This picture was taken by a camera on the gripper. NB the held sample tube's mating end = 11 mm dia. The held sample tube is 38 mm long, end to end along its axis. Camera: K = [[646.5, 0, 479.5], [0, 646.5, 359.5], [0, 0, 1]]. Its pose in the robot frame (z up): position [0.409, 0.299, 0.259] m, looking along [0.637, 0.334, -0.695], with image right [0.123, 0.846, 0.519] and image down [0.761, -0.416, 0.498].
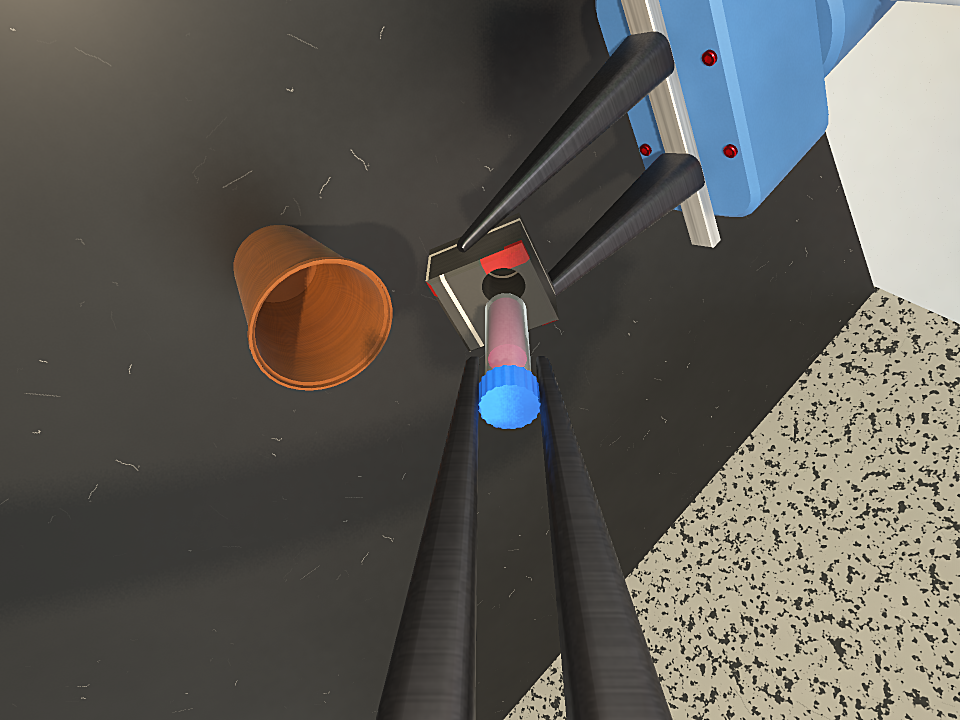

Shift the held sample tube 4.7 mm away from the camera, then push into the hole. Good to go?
Yes. It's already straight, so go ahead.
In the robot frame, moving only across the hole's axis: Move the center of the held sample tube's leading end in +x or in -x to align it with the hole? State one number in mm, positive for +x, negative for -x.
4.7
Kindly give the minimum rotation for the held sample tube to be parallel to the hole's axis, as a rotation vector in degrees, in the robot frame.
[0, 0, 0]
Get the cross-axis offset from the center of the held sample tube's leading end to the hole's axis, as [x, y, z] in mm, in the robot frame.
[4.7, -0.5, -0.3]
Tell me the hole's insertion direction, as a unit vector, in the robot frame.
[0.00, 0.53, -0.85]
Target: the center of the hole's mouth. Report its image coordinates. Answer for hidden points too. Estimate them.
(503,286)
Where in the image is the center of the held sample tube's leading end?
(505,308)
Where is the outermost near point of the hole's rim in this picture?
(502,268)
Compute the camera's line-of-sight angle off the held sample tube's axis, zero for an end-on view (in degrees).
35°
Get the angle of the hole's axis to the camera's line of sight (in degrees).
34°
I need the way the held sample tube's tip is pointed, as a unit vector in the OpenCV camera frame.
[0.01, -0.64, 0.77]
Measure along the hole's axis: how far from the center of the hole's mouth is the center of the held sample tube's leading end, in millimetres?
17.7 mm
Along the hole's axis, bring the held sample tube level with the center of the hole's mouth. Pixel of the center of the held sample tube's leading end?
(504,272)
